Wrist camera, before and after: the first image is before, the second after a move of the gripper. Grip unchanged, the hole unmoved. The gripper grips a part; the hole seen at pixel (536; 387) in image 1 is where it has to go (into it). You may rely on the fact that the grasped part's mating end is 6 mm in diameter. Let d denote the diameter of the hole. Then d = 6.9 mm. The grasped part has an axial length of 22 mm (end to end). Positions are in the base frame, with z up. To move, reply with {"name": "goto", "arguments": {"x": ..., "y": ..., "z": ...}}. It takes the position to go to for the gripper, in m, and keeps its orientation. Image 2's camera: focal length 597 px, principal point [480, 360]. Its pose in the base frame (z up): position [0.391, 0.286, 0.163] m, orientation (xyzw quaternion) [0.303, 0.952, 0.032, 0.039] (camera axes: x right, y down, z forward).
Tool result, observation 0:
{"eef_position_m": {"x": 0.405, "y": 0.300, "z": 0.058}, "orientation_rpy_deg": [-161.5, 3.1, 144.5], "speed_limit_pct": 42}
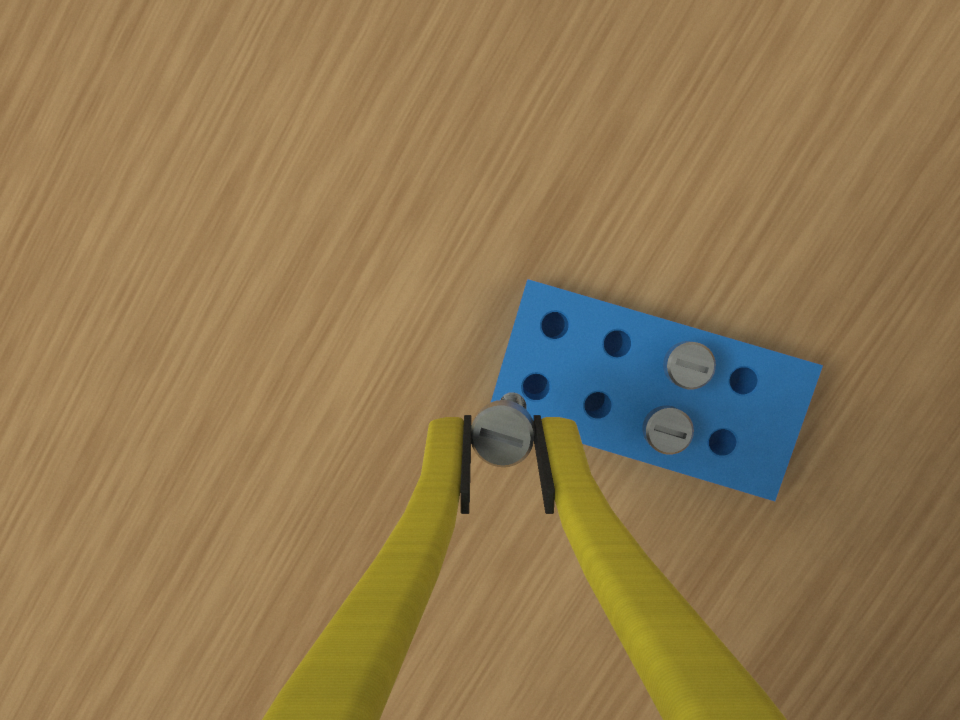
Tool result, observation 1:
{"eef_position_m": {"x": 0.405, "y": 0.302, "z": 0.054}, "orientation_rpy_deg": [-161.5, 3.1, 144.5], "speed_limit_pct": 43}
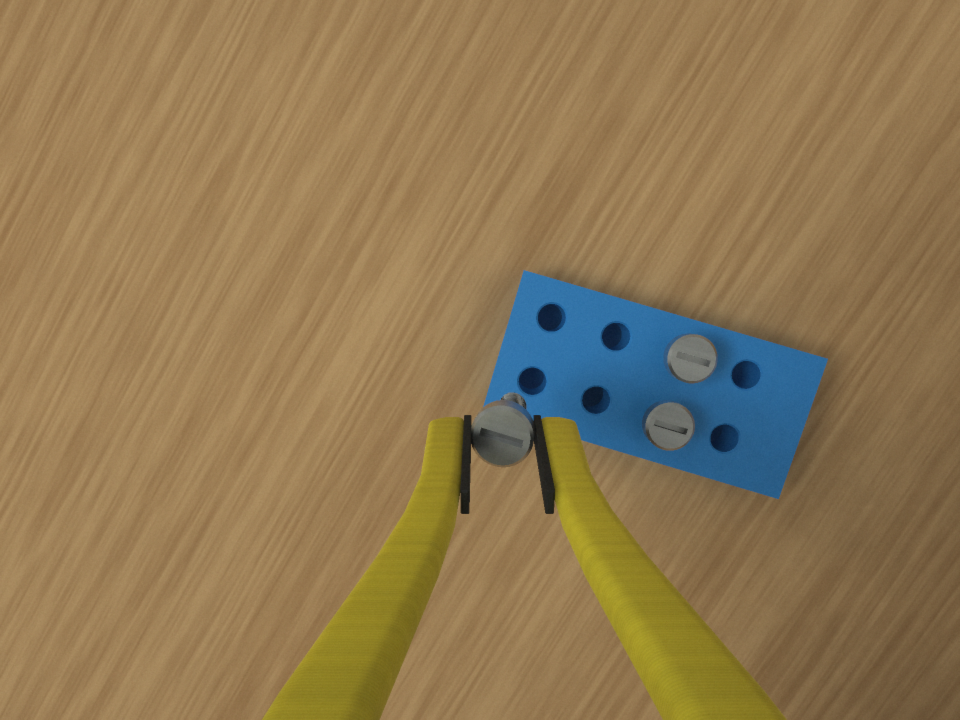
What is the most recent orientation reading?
[-161.5, 3.1, 144.5]
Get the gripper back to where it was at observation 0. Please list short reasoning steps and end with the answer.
Now at {"x": 0.405, "y": 0.302, "z": 0.054}
Move by {"x": 0.000, "y": -0.002, "z": 0.004}
x: 0.405 + 0.000 = 0.405
y: 0.302 - 0.002 = 0.300
z: 0.054 + 0.004 = 0.058
Answer: {"name": "goto", "arguments": {"x": 0.405, "y": 0.300, "z": 0.058}}
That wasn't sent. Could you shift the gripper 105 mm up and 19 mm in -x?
{"name": "goto", "arguments": {"x": 0.386, "y": 0.302, "z": 0.159}}
